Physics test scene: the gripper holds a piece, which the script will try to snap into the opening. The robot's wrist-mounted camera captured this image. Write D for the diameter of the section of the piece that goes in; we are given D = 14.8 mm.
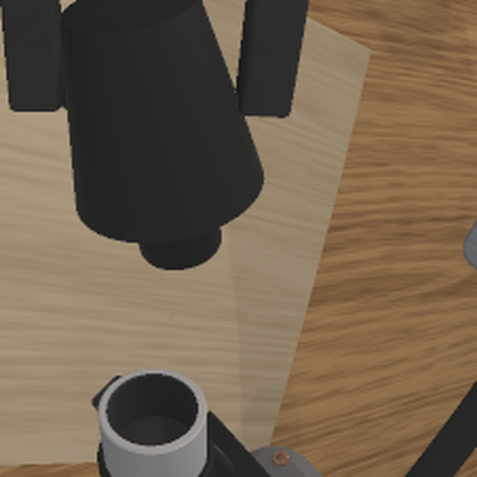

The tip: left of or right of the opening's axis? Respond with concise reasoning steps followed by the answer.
Tip at (181, 245), opening at (152, 408)
Gap along the axis ≈ 26.5 mm
Pushed straight in, it lands at (185, 345)
Its miss has a component of 36.2 px right
Scale that way ≈ 5.15 px/mm
Offset = 36.2 / 5.15 = 7.0 mm
=> right
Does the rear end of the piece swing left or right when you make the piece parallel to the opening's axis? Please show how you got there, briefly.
Tip at (181, 245)
30 mm back along its center line: (149, 98)
If it were straight, that would be at (175, 101)
The difference has a component of 25.2 px left
At about 6.43 px/mm, that's 25.2 / 6.43 = 3.9 mm
Its rear end leans asin(3.9 / 30) = 7° that way, so its tip points right
=> right
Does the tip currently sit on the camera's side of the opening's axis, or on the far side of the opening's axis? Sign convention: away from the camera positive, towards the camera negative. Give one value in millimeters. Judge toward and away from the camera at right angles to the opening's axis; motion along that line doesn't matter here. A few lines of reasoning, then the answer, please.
Tip at (181, 245), opening at (152, 408)
Gap along the axis ≈ 26.5 mm
Pushed straight in, it lands at (185, 345)
Its miss has a component of 60.8 px away from the camera
Scale that way ≈ 3.9 px/mm
Offset = 60.8 / 3.9 = 15.6 mm
=> 15.6
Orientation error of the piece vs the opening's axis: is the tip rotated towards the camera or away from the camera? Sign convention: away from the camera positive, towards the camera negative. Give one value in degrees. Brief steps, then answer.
Tip at (181, 245)
30 mm back along its center line: (149, 98)
If it were straight, that would be at (175, 101)
The difference has a component of 6.8 px away from the camera
At about 3.23 px/mm, that's 6.8 / 3.23 = 2.1 mm
Its rear end leans asin(2.1 / 30) = 4° that way, so its tip points towards the camera
=> -4
